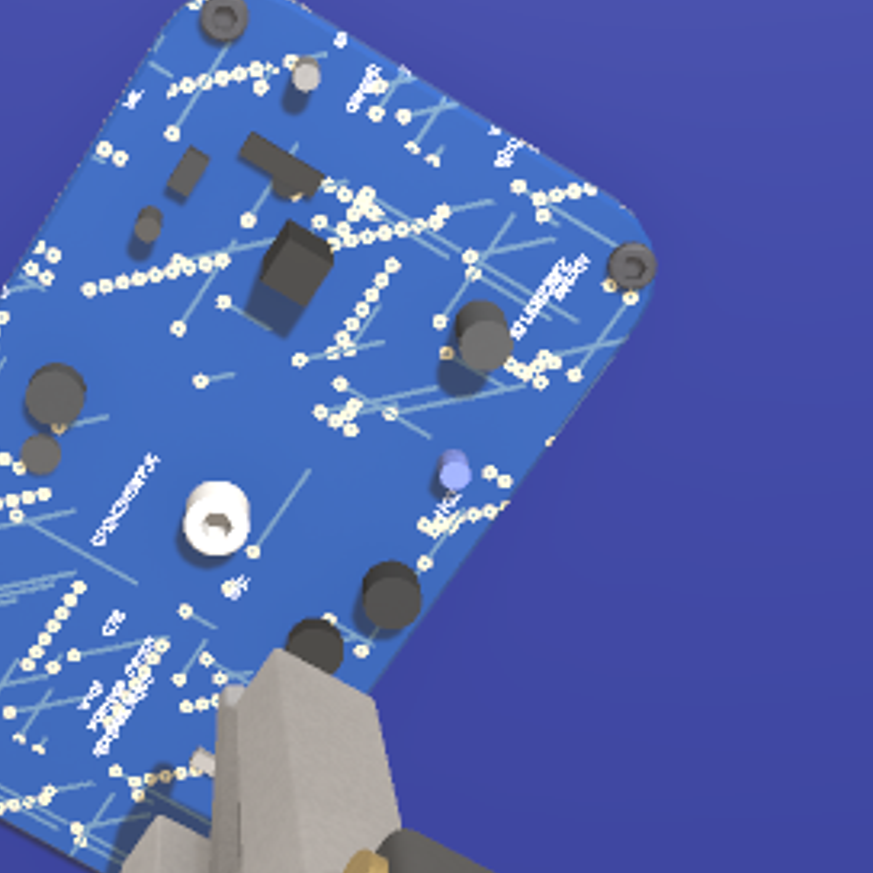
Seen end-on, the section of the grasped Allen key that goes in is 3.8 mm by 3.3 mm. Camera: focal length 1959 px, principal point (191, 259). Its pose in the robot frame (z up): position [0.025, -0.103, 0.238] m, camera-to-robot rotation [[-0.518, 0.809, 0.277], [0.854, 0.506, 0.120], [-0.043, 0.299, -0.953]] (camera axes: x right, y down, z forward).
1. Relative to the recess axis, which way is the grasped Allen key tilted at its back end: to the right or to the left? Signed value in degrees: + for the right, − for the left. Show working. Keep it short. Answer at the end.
Tip at (234, 696)
30 mm back along its center line: (228, 865)
If it were straight, that would be at (228, 851)
The difference has a component of 0.9 px to the right
At about 10.13 px/mm, that's 0.9 / 10.13 = 0.1 mm
Its back end leans asin(0.1 / 30) = 0° that way
=> 0
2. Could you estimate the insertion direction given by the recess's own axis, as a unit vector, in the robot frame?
[0.00, 0.00, -1.00]
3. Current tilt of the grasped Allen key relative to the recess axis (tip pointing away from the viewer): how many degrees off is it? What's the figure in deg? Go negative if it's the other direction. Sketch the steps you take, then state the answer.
If it were straight, the grasped Allen key would be seen about 30° from end-on
It's seen about 33° from end-on
Its back end leans 33 - 30 = 3° away from the viewer, so its tip points toward the viewer
=> -3
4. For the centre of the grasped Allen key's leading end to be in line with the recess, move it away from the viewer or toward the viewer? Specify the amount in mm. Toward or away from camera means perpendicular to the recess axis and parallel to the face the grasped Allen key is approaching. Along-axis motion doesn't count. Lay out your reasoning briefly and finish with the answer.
Tip at (234, 696), recess at (216, 527)
Gap along the axis ≈ 31.1 mm
Pushed straight in, it lands at (240, 572)
Its miss has a component of 43.1 px away from the viewer
Scale that way ≈ 7.11 px/mm
Offset = 43.1 / 7.11 = 6.1 mm
=> Toward, 6.1 mm
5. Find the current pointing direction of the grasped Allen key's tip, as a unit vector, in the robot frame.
[-0.04, -0.03, -1.00]
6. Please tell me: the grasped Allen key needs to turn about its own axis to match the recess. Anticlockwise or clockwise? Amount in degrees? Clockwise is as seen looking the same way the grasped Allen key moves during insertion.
Hard to tell from this view: somewhere between 17° clockwise and 11° anticlockwise. I'd look again from closer, or from another side.
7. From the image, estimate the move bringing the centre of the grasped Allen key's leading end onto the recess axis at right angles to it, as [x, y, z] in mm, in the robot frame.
[-3.7, -5.9, 0.0]
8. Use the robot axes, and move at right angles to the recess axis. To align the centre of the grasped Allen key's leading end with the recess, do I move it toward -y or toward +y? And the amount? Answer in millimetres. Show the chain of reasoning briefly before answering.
Move to the right ≈ -3.4 mm, along [-0.48, 0.88, 0.00]
Move away from the viewer ≈ -6.1 mm, along [0.88, 0.48, 0.00]
y: -3.4 × 0.88 + -6.1 × 0.48 = -5.9 mm
=> -y, 5.9 mm
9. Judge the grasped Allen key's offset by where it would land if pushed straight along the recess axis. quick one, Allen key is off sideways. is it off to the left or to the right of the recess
to the right
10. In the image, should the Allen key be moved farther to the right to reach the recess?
No
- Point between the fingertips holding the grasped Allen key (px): (246, 786)
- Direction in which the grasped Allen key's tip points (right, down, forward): [0.04, -0.35, 0.94]
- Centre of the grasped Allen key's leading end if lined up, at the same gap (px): (207, 646)
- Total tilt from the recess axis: 3°
